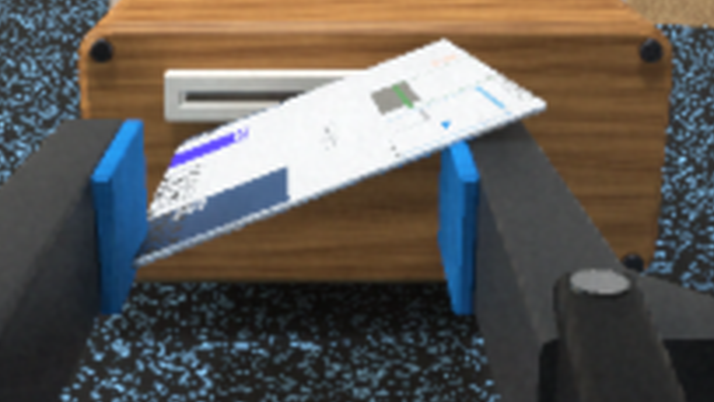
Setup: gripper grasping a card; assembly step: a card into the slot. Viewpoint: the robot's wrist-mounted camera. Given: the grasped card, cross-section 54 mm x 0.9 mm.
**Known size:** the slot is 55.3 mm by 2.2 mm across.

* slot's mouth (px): (320, 98)
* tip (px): (313, 93)
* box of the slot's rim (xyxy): [183, 93, 457, 103]
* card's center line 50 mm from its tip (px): (323, 137)
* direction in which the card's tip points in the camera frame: [-0.04, -0.18, 0.98]
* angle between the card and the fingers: 7.7 degrees
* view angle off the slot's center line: 15.5 degrees
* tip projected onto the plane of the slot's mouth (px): (314, 81)
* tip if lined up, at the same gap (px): (319, 110)
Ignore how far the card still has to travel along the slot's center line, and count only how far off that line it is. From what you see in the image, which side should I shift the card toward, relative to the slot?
The right
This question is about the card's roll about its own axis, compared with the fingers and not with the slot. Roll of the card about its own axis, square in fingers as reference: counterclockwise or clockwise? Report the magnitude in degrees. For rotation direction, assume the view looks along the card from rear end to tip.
counterclockwise, 21.1 degrees
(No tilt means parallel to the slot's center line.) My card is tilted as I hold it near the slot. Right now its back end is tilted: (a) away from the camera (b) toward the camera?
b
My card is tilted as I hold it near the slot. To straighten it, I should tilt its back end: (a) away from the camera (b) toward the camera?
a
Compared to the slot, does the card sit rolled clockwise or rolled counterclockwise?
counterclockwise
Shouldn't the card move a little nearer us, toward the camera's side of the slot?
No
